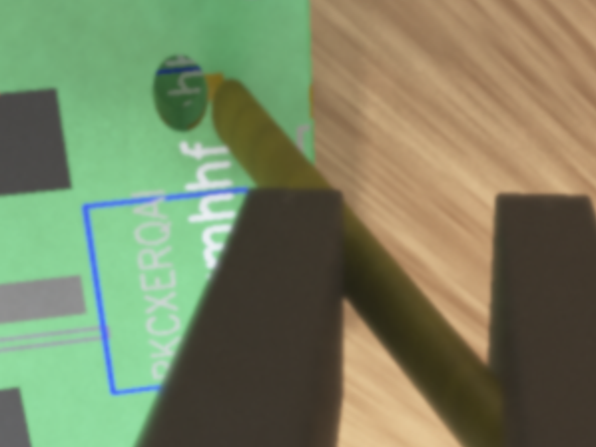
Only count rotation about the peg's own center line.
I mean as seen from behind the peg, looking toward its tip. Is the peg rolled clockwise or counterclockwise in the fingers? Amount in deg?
4 degrees counterclockwise

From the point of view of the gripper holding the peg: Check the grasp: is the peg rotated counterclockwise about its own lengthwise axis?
yes

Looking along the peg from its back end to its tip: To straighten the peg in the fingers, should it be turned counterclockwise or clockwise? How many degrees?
4 degrees clockwise
